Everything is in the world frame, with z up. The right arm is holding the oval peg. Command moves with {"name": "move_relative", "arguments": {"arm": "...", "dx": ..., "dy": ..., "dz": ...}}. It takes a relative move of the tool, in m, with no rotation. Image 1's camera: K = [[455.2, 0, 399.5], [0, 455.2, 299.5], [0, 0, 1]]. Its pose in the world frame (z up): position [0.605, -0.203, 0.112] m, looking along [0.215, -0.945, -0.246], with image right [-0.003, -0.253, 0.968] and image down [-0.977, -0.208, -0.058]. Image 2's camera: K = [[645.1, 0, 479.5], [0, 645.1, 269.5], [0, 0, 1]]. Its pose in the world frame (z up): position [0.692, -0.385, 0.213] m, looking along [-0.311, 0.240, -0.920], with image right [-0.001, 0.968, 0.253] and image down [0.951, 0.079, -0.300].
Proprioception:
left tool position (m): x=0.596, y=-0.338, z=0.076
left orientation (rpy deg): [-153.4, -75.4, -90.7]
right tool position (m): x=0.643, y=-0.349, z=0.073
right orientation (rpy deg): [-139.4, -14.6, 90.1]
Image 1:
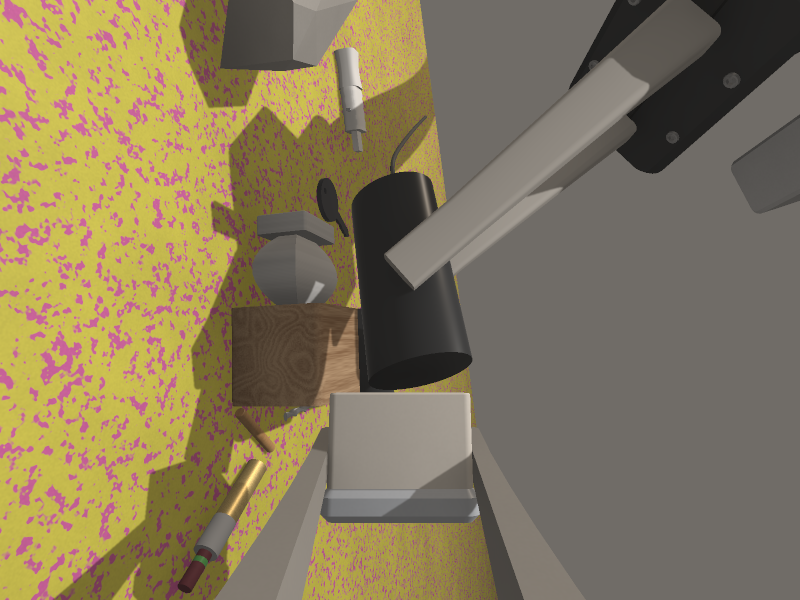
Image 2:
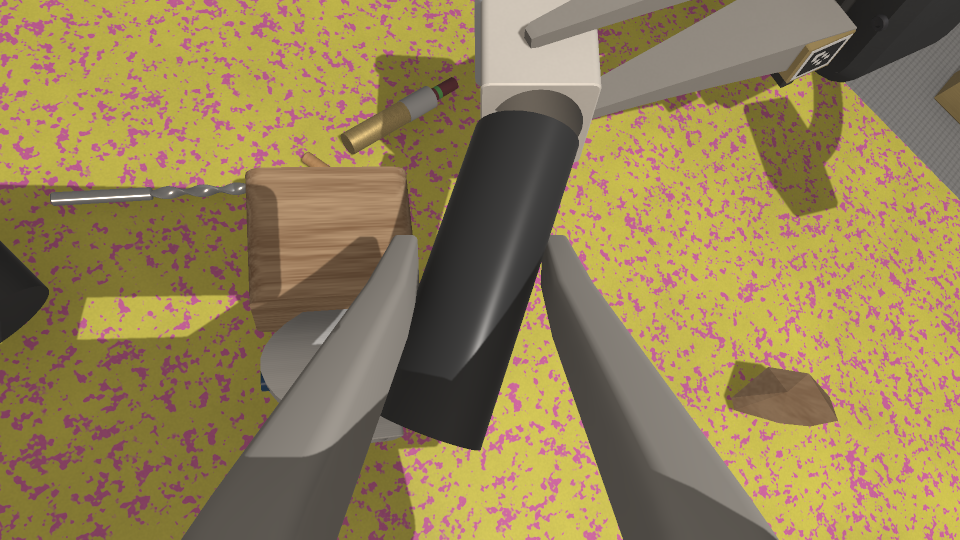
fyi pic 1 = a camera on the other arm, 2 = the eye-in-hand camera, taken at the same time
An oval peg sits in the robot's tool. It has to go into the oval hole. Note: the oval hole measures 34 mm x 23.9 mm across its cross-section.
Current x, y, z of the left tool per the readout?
x=0.596, y=-0.338, z=0.076
